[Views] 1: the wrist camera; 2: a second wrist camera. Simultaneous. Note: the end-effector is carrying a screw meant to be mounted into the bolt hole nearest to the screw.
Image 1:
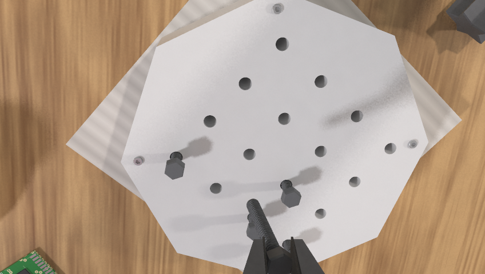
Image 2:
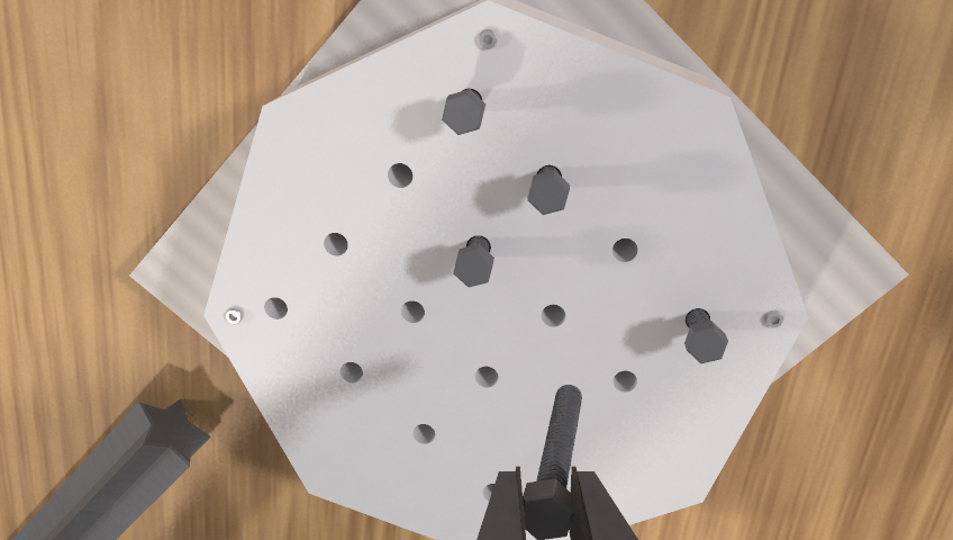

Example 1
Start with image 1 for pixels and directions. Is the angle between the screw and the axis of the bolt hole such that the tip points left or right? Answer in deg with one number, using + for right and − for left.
-6.1

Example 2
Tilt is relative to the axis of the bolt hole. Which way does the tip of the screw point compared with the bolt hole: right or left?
Left

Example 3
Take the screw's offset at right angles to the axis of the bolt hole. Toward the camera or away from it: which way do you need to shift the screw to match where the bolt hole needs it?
Toward

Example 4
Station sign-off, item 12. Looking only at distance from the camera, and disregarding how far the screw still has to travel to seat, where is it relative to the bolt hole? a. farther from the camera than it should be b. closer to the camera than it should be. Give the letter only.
a

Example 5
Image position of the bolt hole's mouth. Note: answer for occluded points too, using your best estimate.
(249,154)

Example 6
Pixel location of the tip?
(252,204)

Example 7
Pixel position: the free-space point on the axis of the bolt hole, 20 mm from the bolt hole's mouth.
(254,173)

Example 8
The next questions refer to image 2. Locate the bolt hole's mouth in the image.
(553,315)

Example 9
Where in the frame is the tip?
(569,395)

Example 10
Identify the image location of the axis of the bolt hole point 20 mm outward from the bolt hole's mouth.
(553,353)

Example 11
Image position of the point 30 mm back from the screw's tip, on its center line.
(550,487)

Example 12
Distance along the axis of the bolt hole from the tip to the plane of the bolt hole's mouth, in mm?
42 mm

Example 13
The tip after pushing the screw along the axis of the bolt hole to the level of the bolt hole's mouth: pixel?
(566,307)

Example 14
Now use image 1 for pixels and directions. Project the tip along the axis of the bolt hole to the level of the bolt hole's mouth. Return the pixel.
(242,159)

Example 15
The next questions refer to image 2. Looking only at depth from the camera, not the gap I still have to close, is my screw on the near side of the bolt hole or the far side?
It's on the near side.

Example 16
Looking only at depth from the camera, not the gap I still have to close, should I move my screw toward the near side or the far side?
Toward the far side.
